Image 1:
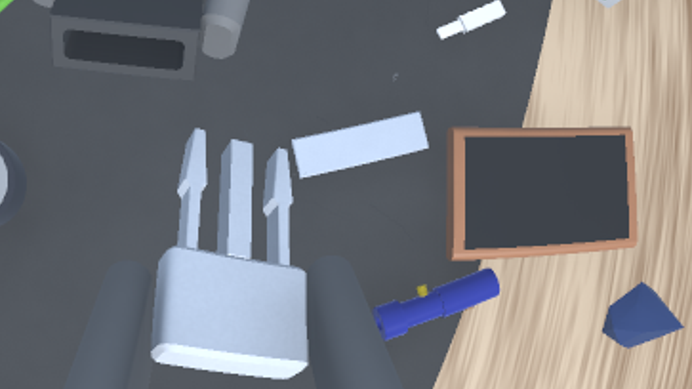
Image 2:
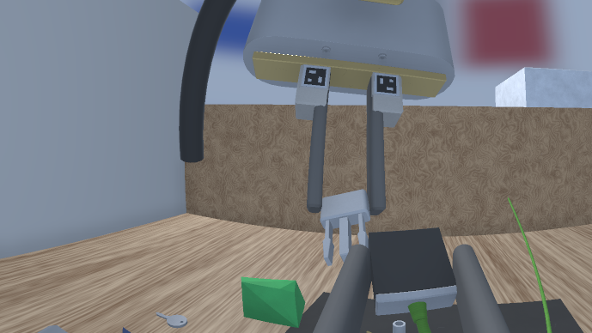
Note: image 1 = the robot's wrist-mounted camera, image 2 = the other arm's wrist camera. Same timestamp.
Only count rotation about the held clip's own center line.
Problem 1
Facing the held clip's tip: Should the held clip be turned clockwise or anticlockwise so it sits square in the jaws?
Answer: clockwise
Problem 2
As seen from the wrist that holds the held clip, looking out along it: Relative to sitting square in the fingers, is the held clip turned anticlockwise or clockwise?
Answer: clockwise
